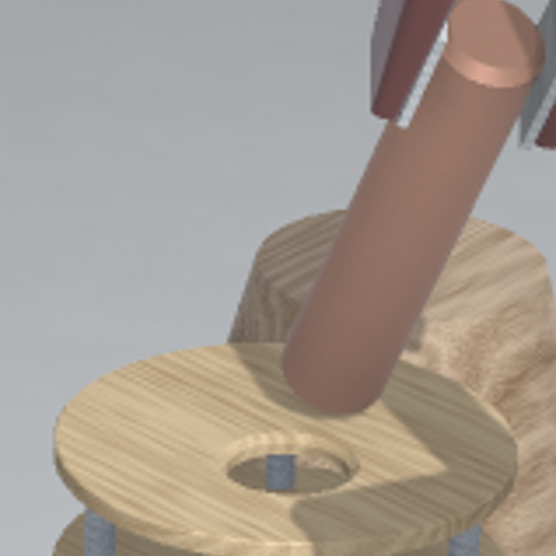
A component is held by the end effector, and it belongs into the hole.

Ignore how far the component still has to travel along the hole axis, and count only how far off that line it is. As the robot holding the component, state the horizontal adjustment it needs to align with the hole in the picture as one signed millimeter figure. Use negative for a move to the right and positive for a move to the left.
+6 mm
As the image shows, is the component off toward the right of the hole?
Yes
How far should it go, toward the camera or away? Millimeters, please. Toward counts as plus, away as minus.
+23 mm
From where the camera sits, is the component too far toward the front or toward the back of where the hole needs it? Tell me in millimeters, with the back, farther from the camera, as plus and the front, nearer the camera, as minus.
+23 mm
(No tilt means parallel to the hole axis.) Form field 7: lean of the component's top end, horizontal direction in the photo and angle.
Right, 14.0°
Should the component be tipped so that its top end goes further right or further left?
left
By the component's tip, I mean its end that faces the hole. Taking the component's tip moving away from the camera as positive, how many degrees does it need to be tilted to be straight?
-28.1°
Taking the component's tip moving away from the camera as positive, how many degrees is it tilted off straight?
28.1°
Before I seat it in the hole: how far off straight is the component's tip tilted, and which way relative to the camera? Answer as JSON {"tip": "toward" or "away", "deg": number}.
{"tip": "away", "deg": 28.1}
